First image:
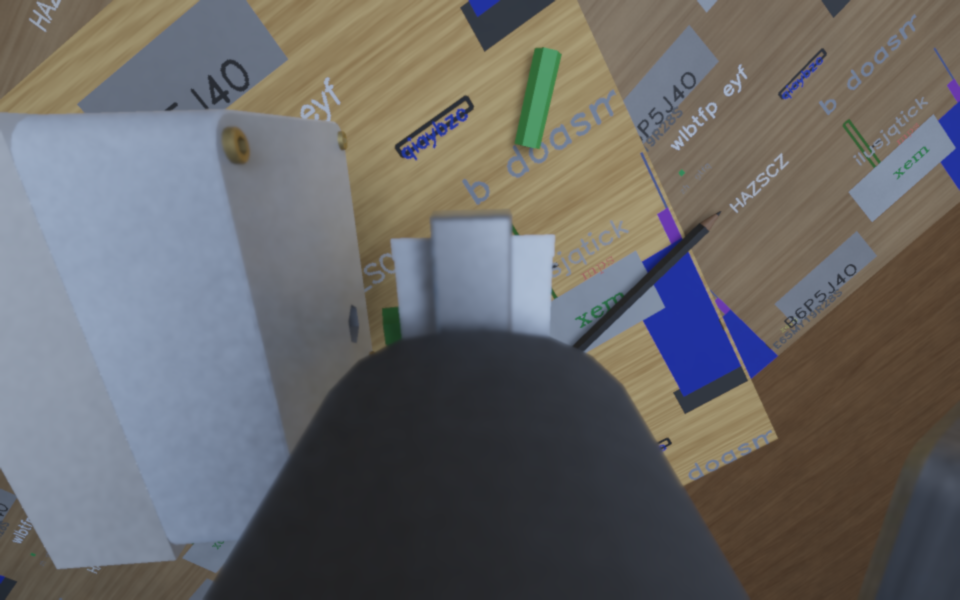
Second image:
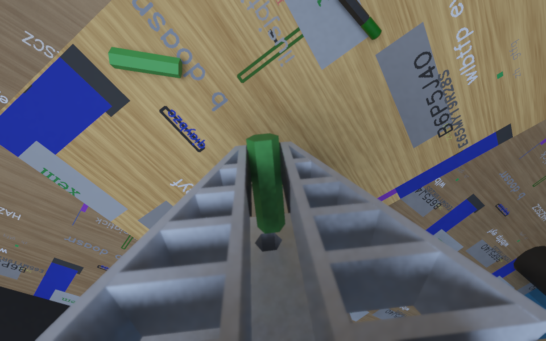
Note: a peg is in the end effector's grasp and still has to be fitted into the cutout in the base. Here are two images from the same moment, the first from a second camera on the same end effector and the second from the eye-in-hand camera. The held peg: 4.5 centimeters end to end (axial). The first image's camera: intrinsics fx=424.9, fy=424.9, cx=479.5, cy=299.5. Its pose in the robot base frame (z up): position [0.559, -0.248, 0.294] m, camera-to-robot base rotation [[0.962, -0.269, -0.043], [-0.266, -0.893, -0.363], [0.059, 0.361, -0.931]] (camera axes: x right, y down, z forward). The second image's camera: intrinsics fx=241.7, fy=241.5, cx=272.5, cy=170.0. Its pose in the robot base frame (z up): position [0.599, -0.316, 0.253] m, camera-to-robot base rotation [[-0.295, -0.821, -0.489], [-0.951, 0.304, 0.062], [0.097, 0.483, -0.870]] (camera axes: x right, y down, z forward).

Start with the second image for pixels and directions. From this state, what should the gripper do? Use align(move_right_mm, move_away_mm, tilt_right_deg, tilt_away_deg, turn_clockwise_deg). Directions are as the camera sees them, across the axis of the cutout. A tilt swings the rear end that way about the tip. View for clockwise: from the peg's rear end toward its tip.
align(-2.1, -1.0, 1, -7, -1)
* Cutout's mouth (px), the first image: (353, 324)
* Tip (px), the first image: (384, 327)
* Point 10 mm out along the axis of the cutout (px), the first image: (384, 322)
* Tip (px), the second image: (271, 225)
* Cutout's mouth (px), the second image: (268, 241)
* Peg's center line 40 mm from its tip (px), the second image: (263, 147)
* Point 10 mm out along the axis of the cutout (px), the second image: (267, 226)
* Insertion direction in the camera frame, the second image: [0.06, 0.87, 0.49]
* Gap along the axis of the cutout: 9.6 mm
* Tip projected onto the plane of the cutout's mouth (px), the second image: (272, 239)
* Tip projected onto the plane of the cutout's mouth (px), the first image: (355, 328)
